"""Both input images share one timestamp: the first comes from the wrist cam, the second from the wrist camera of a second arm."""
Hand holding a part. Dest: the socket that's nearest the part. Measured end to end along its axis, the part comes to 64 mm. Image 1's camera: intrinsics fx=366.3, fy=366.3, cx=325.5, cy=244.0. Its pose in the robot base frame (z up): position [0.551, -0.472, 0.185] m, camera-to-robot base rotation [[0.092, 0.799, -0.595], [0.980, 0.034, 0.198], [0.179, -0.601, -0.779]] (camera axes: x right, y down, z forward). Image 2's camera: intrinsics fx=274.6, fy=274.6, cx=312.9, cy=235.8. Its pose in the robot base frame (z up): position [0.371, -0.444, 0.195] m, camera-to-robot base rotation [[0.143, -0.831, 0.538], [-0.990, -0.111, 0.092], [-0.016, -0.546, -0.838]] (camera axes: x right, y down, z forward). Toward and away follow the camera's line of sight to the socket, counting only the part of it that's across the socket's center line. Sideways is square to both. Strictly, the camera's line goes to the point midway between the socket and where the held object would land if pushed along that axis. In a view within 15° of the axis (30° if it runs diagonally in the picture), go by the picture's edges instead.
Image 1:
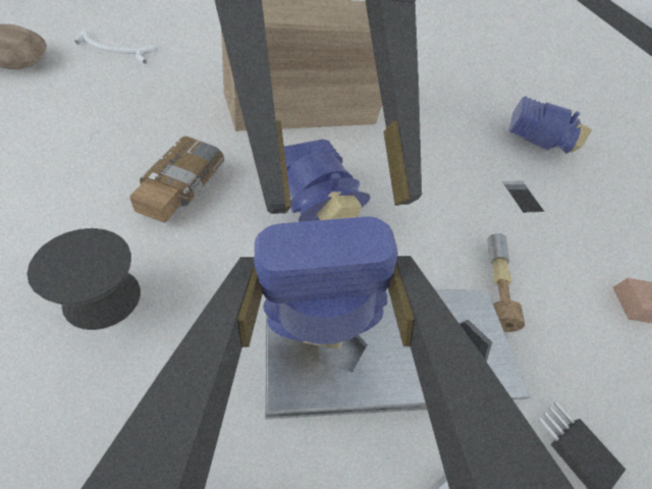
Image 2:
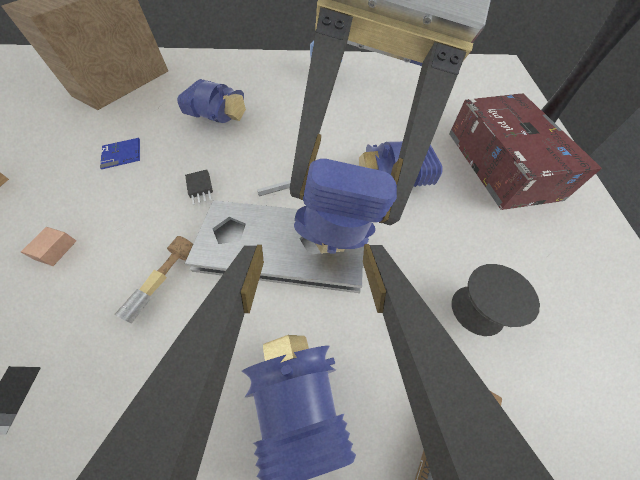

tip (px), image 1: [325, 324]
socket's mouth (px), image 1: [340, 345]
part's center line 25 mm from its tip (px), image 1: [325, 298]
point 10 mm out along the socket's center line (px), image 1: [344, 337]
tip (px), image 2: [328, 239]
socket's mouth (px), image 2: [317, 240]
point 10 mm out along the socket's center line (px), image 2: [317, 233]
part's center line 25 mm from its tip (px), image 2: [336, 219]
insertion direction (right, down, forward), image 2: [0.02, 0.55, 0.84]
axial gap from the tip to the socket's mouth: 12.5 mm
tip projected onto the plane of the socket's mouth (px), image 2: [328, 247]
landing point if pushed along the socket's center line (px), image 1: [321, 335]

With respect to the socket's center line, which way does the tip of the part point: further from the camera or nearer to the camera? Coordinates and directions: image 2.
further

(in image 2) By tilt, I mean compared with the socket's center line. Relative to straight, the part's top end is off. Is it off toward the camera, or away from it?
toward

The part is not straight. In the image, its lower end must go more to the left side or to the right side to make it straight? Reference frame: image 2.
right

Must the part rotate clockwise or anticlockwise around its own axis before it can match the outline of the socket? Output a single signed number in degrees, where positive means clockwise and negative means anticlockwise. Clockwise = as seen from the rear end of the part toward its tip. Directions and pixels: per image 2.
+1

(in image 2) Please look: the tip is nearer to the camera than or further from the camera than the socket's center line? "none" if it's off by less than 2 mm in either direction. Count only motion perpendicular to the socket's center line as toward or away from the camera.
nearer

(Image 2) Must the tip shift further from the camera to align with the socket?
yes

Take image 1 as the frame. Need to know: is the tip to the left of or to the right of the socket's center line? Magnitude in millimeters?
10.6 mm left

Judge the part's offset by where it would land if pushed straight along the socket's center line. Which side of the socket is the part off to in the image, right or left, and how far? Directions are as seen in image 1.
Left, 10.6 mm
